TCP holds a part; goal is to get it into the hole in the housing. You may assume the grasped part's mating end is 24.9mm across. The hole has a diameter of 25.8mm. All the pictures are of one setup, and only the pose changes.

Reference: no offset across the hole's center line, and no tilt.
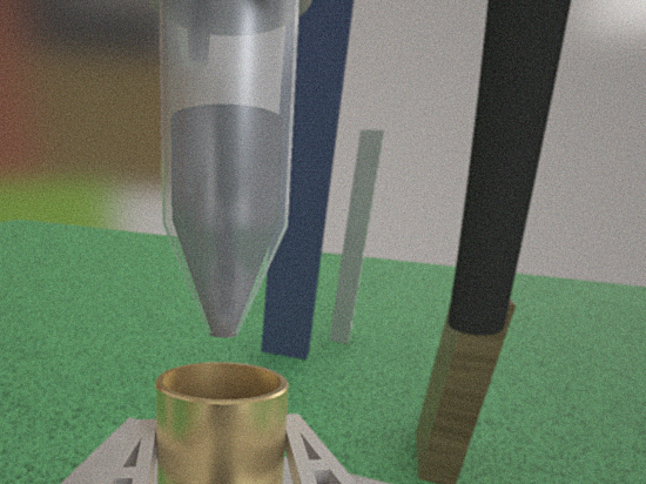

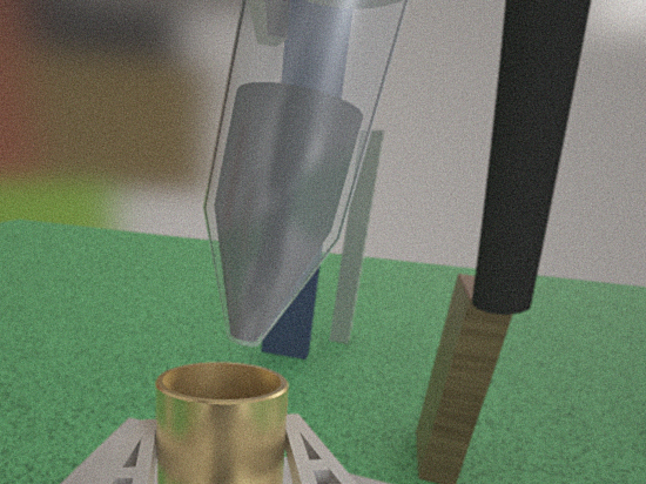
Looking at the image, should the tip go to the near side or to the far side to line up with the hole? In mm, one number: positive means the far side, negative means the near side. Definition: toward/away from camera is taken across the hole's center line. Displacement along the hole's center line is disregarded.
8.5
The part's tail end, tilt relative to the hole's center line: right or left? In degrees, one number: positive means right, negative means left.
11
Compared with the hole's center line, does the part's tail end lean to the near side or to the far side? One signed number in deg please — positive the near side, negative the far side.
4
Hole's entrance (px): [222, 379]

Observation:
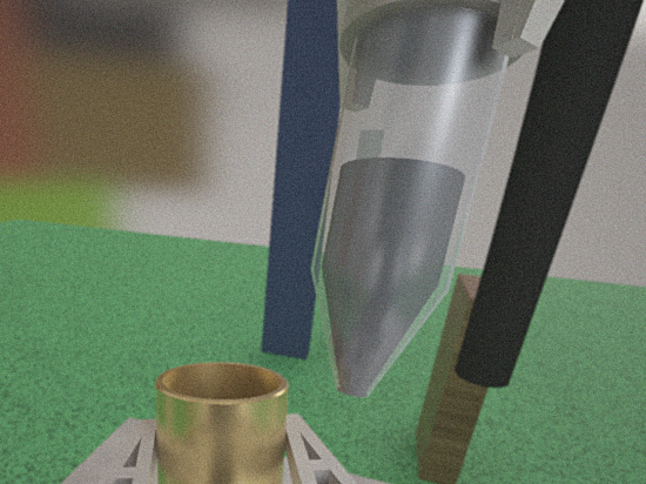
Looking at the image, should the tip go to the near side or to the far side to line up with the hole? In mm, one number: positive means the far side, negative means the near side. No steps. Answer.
4.6
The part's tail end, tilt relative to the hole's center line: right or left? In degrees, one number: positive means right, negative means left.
7
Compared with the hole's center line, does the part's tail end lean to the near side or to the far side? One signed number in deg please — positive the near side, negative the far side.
-3
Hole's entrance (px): [222, 379]
